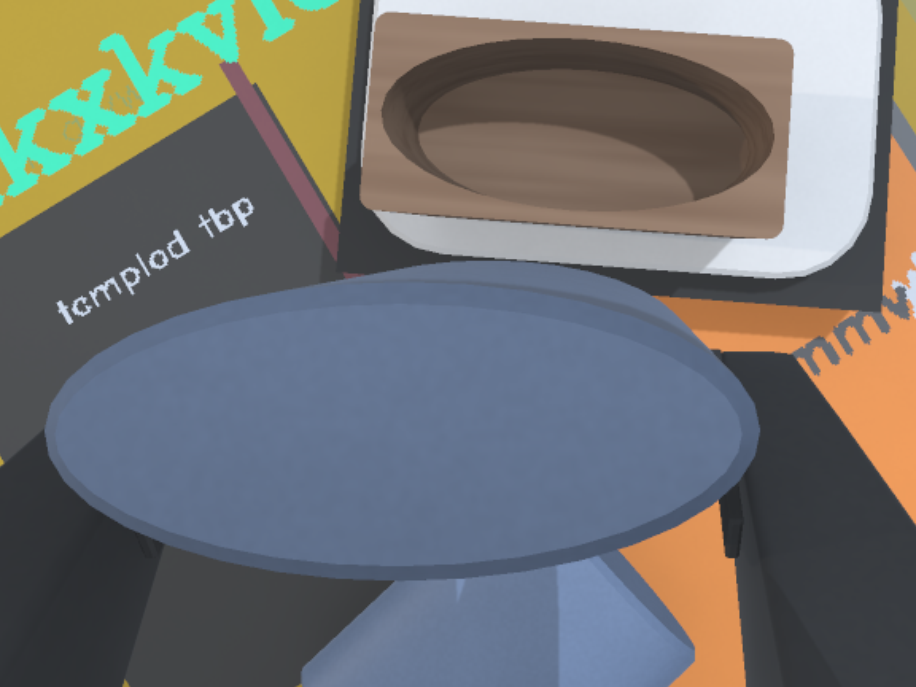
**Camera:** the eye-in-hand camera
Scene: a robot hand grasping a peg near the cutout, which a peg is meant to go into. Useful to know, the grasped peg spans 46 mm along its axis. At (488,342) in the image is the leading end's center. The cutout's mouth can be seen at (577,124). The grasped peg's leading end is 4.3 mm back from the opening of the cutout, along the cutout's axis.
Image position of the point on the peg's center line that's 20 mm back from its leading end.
(461,369)

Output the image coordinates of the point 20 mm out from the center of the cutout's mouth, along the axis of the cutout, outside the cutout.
(568,98)

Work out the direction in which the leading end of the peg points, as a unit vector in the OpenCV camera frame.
[0.00, 0.07, 1.00]

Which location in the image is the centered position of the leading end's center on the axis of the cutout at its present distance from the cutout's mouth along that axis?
(575,119)

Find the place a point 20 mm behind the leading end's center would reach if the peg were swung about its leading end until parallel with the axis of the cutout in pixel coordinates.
(457,369)

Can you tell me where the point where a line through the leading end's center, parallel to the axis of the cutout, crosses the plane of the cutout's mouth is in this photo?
(493,338)

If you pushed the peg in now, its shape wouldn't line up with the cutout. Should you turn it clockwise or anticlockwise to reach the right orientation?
Turn it clockwise.

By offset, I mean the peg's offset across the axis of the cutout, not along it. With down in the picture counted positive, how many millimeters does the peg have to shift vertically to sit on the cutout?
-21.5 mm

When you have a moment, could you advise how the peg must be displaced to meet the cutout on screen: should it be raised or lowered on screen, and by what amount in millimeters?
Raised, 21.5 mm

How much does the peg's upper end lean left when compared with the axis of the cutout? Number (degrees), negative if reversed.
-0.9
